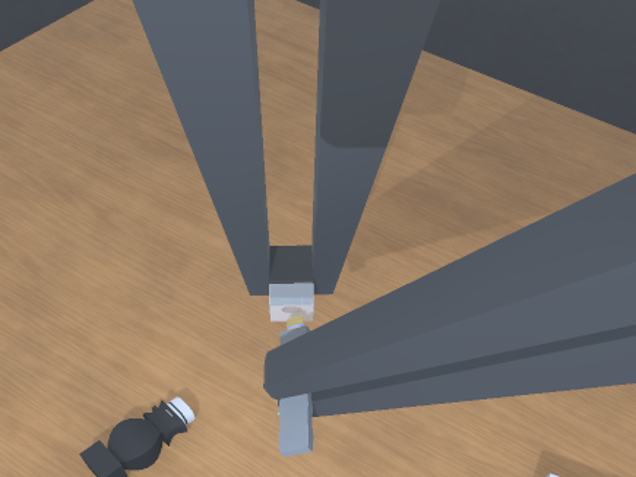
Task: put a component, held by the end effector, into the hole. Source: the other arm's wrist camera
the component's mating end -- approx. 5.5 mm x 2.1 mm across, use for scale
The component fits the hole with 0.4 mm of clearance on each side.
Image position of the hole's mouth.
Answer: [291, 309]
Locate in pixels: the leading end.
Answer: [295, 318]
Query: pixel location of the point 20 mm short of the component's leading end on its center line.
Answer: [295, 375]
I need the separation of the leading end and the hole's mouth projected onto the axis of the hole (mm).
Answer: 4.9
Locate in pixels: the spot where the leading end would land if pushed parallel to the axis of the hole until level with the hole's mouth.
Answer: [294, 306]
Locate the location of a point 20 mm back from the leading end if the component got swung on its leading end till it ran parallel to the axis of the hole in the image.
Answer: [296, 371]
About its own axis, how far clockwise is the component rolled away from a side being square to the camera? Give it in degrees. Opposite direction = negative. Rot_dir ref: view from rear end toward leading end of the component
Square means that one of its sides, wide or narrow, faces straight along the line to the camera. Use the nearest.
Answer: -24
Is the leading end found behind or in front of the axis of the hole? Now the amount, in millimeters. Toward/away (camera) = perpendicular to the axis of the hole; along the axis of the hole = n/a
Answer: 1.3 mm in front
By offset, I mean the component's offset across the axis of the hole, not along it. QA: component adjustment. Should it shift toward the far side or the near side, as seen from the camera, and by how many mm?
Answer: Far side, 1.3 mm
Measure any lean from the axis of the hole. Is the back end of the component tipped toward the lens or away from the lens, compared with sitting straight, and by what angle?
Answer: Away from the lens, 6°
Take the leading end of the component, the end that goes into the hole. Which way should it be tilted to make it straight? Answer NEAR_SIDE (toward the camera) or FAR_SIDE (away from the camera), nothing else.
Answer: FAR_SIDE
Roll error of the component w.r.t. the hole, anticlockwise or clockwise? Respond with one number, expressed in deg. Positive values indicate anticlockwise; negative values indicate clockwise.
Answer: +24
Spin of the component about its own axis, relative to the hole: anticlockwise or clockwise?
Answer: Anticlockwise
